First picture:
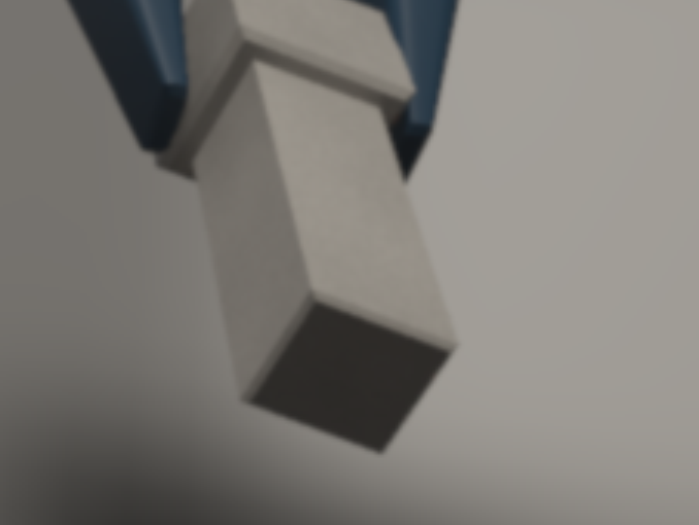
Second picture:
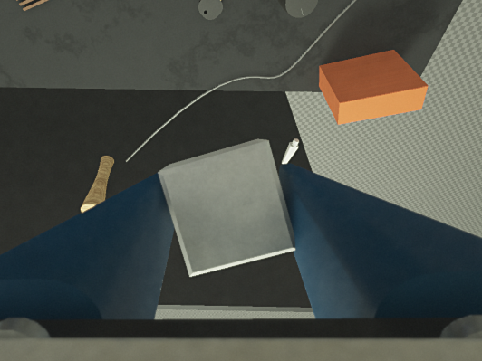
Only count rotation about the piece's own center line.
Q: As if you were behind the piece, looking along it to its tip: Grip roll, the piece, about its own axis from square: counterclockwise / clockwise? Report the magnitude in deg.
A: counterclockwise, 13 degrees
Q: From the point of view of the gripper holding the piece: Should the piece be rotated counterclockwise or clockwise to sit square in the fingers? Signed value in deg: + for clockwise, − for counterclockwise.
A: 13
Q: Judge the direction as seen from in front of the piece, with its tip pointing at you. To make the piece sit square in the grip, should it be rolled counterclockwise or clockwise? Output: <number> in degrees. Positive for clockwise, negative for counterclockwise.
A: -13
